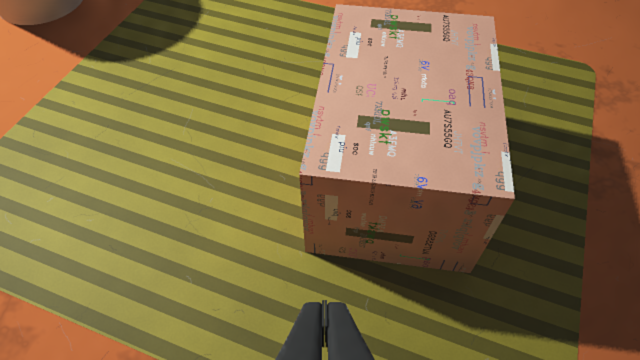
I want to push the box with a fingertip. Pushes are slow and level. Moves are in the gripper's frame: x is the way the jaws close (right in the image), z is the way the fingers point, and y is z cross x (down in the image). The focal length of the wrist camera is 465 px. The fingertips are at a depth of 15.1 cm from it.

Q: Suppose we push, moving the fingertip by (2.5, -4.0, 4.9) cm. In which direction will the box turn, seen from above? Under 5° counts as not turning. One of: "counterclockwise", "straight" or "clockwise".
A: straight
